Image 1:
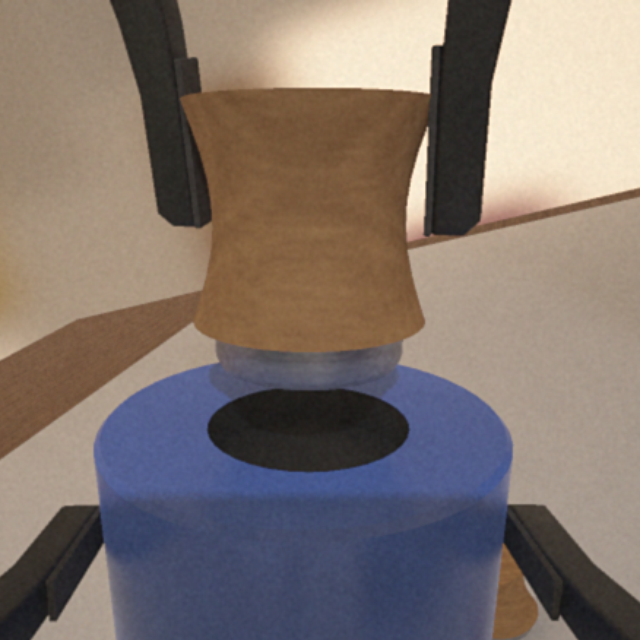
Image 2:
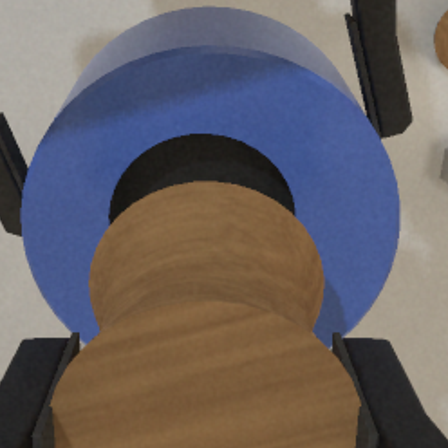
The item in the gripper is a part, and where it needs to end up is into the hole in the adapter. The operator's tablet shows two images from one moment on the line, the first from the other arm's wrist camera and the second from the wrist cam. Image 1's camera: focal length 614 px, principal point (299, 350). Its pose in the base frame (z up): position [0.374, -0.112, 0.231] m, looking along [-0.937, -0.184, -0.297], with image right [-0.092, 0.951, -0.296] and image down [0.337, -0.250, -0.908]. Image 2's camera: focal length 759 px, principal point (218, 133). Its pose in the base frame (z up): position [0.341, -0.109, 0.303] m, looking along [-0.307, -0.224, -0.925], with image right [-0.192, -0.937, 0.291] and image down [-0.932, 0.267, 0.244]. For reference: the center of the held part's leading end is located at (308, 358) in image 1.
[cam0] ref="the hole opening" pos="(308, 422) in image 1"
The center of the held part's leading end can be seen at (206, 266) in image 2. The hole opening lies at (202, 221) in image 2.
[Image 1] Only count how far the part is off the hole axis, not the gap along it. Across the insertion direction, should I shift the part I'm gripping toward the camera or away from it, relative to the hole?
I should shift it toward the camera.
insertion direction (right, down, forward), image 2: [-0.01, -0.34, 0.94]
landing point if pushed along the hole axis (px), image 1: (308, 413)
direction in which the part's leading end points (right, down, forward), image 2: [-0.01, -0.34, 0.94]
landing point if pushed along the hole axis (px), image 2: (206, 238)
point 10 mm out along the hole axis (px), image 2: (201, 251)
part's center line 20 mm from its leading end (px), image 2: (206, 347)

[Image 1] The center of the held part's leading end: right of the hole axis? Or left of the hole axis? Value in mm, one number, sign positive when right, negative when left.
0.1
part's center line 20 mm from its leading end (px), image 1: (309, 222)
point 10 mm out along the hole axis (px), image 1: (308, 359)

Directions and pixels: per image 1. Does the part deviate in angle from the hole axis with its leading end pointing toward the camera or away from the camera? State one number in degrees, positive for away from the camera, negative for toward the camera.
0
